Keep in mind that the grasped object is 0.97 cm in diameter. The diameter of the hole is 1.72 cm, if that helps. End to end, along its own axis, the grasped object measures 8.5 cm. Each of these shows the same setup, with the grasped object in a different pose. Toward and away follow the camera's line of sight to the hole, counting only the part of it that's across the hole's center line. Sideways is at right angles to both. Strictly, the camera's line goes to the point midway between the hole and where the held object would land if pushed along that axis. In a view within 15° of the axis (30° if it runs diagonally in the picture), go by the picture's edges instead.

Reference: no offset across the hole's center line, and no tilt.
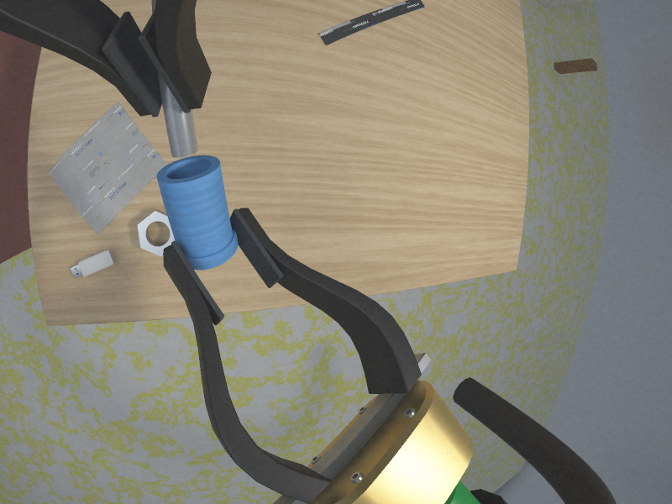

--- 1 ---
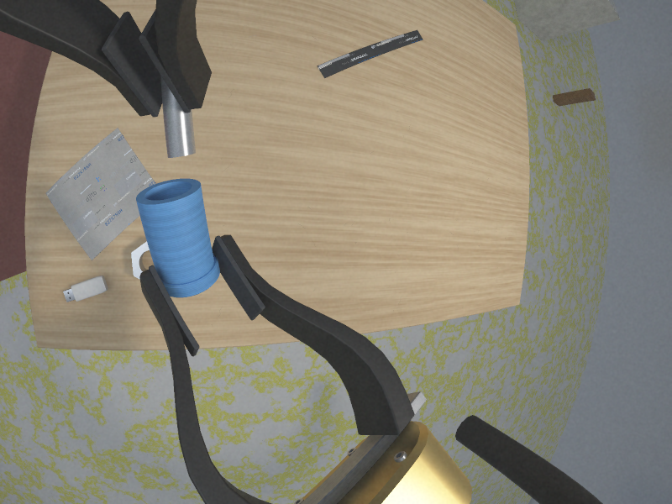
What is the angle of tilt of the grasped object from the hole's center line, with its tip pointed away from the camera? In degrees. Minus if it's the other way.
-7
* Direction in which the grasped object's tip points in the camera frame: [0.02, 0.90, 0.43]
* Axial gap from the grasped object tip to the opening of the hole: 11.5 mm
